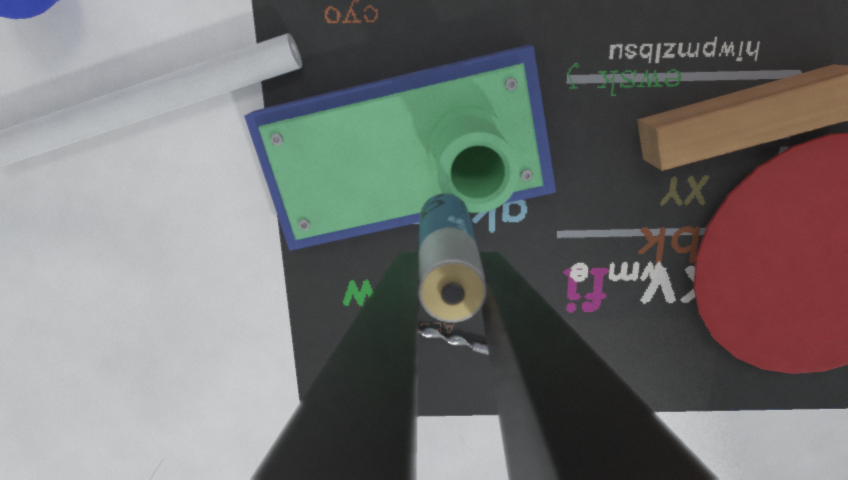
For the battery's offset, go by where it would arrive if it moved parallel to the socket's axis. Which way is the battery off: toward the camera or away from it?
Away from the camera, 10.1 mm.

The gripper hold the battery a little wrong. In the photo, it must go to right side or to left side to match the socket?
Right side
